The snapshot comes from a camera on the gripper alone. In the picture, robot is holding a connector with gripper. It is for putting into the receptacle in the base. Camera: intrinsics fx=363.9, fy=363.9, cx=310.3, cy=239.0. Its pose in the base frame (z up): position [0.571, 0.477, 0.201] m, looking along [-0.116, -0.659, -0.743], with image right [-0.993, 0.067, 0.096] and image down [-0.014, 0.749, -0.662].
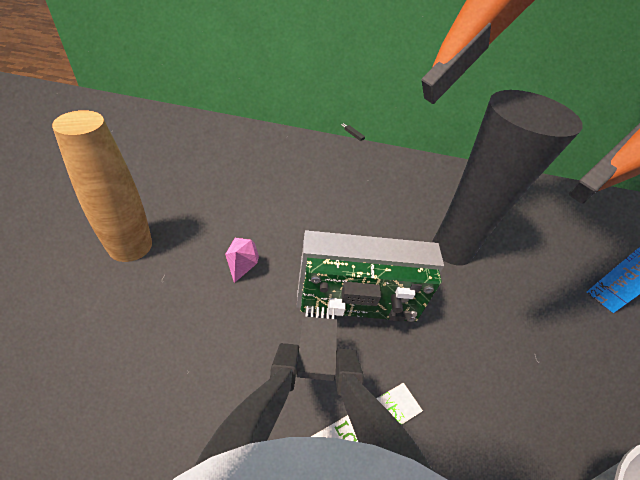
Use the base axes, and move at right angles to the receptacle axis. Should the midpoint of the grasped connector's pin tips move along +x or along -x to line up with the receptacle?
-x

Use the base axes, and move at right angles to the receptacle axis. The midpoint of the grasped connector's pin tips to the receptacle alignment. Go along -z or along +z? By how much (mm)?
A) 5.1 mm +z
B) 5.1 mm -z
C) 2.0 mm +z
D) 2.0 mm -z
B

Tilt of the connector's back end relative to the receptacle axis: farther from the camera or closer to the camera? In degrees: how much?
Closer, 4°

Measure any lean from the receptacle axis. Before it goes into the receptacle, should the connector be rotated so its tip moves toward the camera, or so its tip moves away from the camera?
It should be rotated so its tip moves toward the camera.

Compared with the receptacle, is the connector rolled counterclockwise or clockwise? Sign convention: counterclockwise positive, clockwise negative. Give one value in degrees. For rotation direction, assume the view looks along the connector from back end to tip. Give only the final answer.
+3

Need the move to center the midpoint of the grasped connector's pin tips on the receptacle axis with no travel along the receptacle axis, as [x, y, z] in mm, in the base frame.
[-21.6, 2.3, -5.1]

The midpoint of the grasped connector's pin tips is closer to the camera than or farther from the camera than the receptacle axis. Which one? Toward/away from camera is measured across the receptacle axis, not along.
Closer

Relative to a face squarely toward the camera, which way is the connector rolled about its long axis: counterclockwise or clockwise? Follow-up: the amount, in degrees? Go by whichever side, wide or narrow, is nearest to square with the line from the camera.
Clockwise, 2°

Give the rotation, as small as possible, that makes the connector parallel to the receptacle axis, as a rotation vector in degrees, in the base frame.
[-4, 0, 2]

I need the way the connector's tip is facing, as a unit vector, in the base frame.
[-0.15, -0.99, -0.07]
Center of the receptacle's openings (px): (360, 300)
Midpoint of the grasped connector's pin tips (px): (320, 309)
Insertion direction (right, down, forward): [0.04, -0.74, 0.67]
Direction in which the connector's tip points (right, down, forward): [0.08, -0.69, 0.72]
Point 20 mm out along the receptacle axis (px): (363, 335)
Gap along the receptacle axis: 10.8 mm
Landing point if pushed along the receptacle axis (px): (320, 291)
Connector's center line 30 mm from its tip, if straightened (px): (318, 369)
